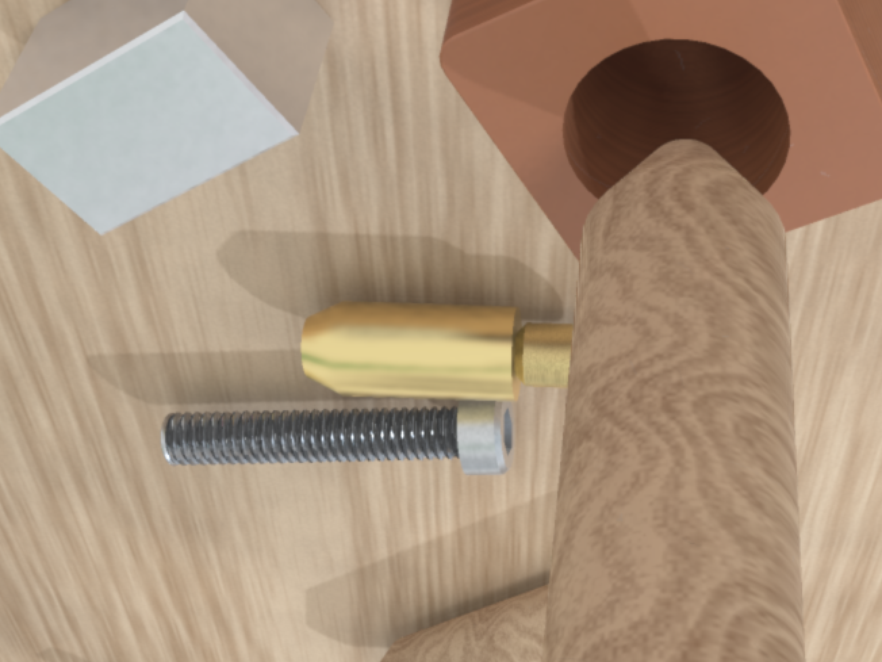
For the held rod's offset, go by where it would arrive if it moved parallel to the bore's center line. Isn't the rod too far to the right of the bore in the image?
Yes

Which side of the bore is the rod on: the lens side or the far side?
the far side
